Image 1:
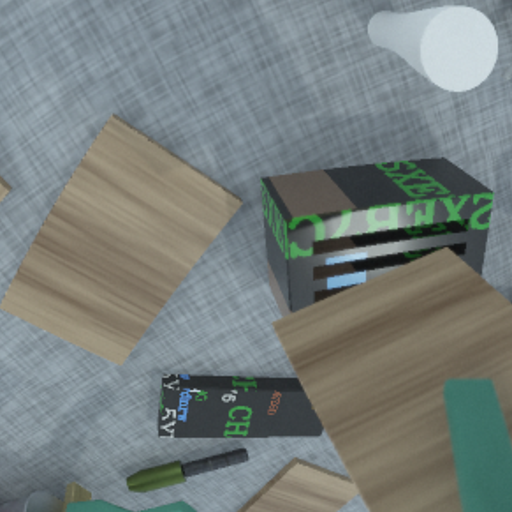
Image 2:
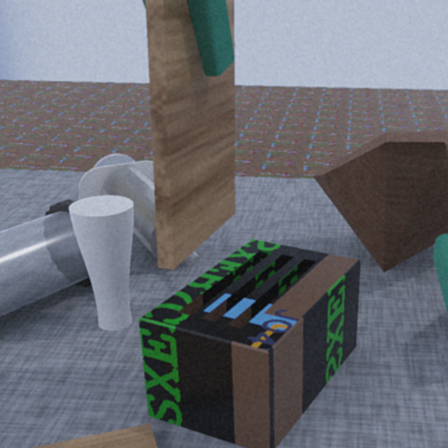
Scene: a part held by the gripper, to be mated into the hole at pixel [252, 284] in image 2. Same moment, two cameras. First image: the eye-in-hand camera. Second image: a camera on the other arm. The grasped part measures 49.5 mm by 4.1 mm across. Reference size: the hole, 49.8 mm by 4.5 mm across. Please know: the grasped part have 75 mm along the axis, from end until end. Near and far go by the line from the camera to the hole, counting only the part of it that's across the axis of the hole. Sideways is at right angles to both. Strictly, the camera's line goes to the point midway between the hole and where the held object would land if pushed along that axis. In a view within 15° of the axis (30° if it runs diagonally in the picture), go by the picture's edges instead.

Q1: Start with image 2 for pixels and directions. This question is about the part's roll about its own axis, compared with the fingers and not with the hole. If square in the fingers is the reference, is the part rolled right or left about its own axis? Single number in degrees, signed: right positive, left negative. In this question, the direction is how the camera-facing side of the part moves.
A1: 12.7

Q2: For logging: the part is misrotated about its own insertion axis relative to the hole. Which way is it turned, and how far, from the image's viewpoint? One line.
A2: counterclockwise 12.7 degrees

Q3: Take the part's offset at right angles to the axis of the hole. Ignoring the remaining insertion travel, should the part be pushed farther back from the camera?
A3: Yes.

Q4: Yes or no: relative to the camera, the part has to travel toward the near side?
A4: No

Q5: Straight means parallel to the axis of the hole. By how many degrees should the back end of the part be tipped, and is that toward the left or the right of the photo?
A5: 1.6°, toward the left.

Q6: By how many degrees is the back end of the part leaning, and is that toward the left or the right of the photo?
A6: 1.6°, toward the right.

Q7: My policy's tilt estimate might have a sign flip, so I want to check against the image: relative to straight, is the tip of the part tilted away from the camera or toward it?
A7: The tip is tilted toward the camera.

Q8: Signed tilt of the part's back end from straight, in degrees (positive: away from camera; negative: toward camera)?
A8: +3.3°

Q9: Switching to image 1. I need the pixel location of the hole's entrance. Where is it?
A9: [393, 259]

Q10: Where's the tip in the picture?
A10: [363, 288]

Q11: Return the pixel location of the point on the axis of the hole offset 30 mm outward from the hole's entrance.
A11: [439, 316]

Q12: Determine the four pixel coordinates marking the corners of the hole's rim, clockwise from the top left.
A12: [312, 267], [466, 242], [465, 254], [313, 280]

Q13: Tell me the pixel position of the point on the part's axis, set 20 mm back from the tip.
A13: [400, 333]

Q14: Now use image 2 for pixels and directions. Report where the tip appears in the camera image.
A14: [201, 238]

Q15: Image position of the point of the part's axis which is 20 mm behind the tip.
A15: [199, 166]

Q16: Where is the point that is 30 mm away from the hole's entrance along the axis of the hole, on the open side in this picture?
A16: [250, 190]

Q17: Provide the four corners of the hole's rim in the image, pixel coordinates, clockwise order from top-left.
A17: [201, 318], [282, 254], [294, 256], [215, 322]

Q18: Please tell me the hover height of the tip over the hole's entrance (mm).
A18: 20.6

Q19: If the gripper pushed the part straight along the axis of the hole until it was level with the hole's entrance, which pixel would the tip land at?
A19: [204, 304]

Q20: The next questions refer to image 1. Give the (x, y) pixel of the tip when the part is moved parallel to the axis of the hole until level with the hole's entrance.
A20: [338, 251]

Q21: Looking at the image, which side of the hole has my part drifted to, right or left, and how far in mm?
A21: Left, 11.3 mm

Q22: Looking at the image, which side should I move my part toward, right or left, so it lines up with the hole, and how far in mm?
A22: Right, 11.3 mm

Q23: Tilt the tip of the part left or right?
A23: Right

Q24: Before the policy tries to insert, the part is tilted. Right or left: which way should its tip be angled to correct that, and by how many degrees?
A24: Right, 3.3 degrees
